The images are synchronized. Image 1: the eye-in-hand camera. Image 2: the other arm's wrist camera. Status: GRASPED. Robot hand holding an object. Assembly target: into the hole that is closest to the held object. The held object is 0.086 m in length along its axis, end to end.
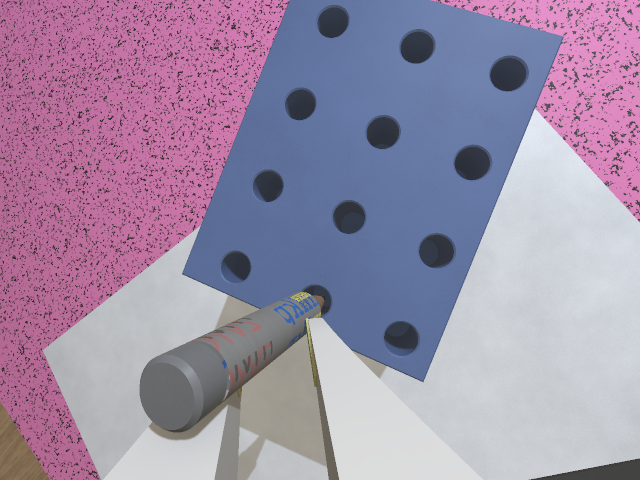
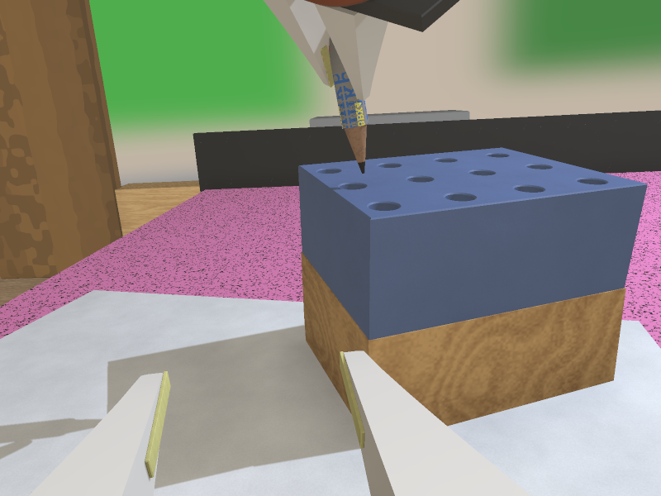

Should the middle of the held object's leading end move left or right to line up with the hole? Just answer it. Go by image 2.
left
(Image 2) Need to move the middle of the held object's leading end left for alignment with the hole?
yes
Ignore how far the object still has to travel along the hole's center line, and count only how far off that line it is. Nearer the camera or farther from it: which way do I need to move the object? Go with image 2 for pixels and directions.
Farther from it.
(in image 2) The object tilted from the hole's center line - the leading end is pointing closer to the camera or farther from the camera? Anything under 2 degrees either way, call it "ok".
closer
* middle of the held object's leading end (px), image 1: (324, 297)
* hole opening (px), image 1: (314, 302)
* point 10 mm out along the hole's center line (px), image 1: (310, 305)
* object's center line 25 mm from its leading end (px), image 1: (301, 312)
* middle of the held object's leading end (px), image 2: (363, 173)
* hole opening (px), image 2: (352, 185)
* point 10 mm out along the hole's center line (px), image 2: (352, 167)
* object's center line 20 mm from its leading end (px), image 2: (356, 134)
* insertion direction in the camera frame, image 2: [0.02, 0.93, 0.37]
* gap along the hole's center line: 7.1 mm
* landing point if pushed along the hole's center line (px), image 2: (363, 186)
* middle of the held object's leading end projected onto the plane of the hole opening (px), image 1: (326, 295)
